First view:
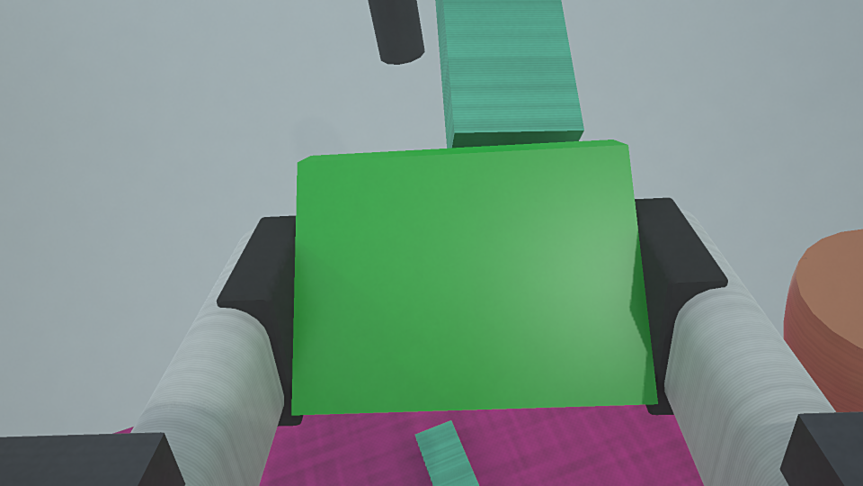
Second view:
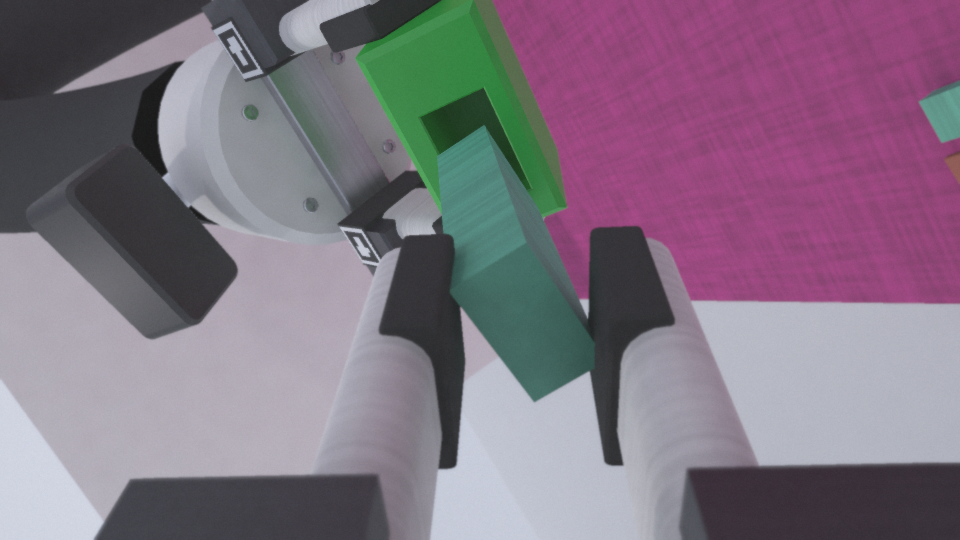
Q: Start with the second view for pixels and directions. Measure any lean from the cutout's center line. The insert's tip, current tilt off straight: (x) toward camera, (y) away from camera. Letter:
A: y
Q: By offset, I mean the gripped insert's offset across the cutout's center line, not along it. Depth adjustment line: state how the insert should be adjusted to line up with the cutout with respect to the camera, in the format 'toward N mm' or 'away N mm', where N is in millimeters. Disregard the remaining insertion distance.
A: toward 4.5 mm
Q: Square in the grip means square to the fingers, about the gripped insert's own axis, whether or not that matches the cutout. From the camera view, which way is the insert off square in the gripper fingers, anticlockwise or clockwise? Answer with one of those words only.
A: anticlockwise
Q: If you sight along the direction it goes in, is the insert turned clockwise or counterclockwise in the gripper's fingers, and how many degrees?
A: Counterclockwise, 29 degrees
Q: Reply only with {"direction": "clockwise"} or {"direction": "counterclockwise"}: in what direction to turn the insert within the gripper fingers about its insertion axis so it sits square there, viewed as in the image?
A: {"direction": "clockwise"}
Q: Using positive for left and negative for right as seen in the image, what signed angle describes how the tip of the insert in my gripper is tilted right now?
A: 6°
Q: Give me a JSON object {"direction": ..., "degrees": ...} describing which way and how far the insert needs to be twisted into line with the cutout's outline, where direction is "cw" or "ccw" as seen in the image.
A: {"direction": "cw", "degrees": 7}
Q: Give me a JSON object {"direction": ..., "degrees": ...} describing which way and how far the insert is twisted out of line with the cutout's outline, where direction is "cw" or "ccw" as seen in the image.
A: {"direction": "ccw", "degrees": 7}
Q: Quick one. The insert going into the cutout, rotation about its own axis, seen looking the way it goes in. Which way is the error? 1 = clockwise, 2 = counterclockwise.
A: 2
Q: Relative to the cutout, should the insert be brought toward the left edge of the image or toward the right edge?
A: It should be brought toward the left edge.
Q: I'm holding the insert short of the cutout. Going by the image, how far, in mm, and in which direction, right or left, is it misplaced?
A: 2.9 mm, right
